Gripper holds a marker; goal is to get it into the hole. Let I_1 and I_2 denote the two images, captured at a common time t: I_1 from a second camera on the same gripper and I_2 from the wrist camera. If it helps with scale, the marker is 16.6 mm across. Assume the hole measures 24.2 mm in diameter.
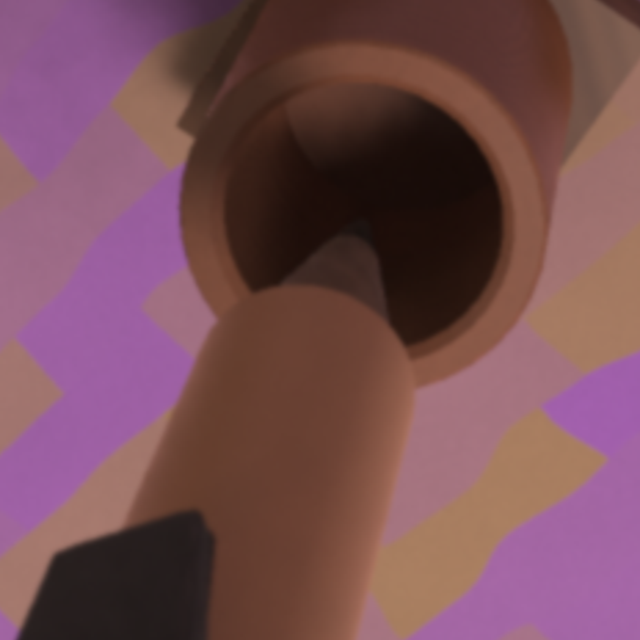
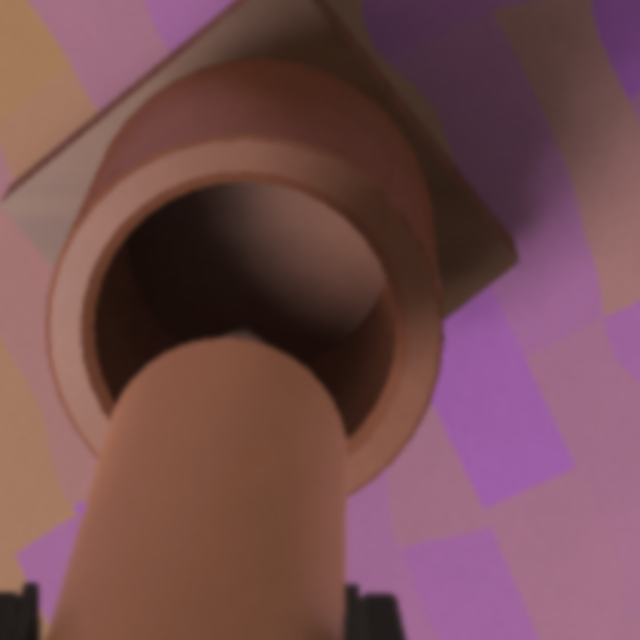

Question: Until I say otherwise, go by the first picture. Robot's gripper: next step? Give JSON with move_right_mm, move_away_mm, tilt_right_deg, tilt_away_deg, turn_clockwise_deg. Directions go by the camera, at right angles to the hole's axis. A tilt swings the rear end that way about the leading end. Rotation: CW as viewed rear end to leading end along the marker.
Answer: {"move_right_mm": 0.0, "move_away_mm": 0.0, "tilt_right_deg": 0, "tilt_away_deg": 0, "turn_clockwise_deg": 0}
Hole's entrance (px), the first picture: [361, 224]
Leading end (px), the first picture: [360, 227]
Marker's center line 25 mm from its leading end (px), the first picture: [320, 343]
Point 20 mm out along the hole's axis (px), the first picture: [330, 314]
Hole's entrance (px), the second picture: [244, 335]
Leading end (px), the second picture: [244, 337]
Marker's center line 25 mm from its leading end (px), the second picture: [231, 422]
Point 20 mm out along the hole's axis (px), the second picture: [234, 401]
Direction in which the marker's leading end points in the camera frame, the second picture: [0.00, -0.35, 0.94]
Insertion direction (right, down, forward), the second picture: [0.00, -0.35, 0.94]
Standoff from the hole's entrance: 1 mm
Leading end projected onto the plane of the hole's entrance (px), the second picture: [244, 335]
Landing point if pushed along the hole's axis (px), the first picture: [361, 224]
